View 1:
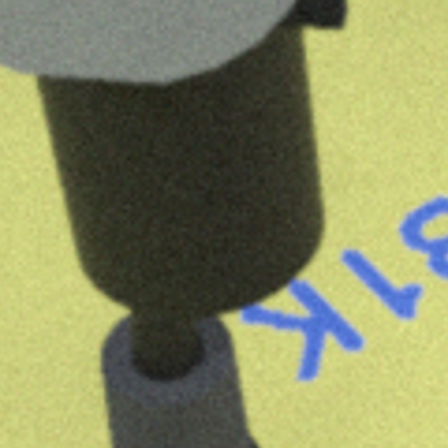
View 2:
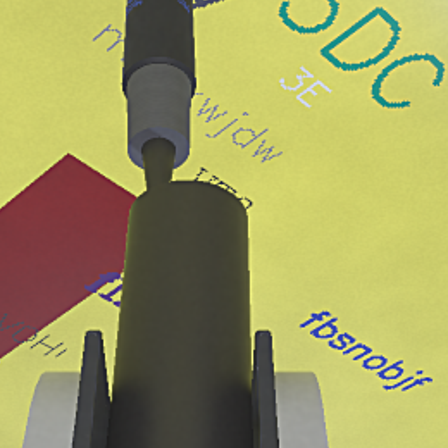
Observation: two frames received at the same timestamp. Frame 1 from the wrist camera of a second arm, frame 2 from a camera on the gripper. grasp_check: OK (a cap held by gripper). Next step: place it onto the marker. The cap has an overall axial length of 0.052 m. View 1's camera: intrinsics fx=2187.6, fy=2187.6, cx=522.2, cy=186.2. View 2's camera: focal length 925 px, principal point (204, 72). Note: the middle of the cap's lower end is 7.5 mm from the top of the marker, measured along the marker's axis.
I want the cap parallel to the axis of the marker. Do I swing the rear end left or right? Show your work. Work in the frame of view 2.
Leading end at (188, 217)
20 mm back along its center line: (182, 374)
If it were straight, that would be at (192, 369)
The difference has a component of 9.6 px left
At about 10.06 px/mm, that's 9.6 / 10.06 = 1.0 mm
Its rear end leans asin(1.0 / 20) = 3° that way, so its leading end points right
Final answer: right
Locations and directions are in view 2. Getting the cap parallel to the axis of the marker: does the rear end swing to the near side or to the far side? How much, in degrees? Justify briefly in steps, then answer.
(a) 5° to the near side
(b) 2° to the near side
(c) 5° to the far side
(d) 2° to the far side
If it were straight, the cap would be seen about 48° from end-on
It's seen about 50° from end-on
Its rear end leans 50 - 48 = 2° to the far side, so its leading end points to the near side
Final answer: b
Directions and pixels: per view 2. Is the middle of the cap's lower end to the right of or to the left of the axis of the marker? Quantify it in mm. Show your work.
Leading end at (188, 217), marker at (158, 197)
Gap along the axis ≈ 7.5 mm
Pushed straight on, it lands at (187, 172)
Its miss has a component of 29.1 px right
Scale that way ≈ 8.1 px/mm
Offset = 29.1 / 8.1 = 3.6 mm
Final answer: right, 3.6 mm
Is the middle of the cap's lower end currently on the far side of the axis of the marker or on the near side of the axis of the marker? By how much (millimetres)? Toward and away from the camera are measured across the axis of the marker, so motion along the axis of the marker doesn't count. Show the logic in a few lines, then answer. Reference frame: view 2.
View 2: leading end at (188, 217), marker at (158, 197)
View 1: leading end at (201, 231), marker at (153, 263)
Let g be the gap along the axis, d the offset away from view 2's camera, and s the offset to the right in view 2
s ≈ 3.6 mm
In view 2 it looks 2.4 mm out along the axis: 0.72 g + 0.69 d - 0.01 s = 2.4
In view 1 it looks 2.9 mm across the axis (right is positive): -0.94 d - 0.33 s = 2.9
Solving: g = 7.6 mm, d = -4.3 mm
Final answer: near side, 4.3 mm
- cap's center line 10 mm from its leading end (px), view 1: (177, 96)
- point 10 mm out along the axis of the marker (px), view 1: (134, 146)
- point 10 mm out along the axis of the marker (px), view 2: (157, 259)
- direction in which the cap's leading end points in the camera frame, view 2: [0.01, -0.66, 0.75]
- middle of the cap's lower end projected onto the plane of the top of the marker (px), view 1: (212, 316)
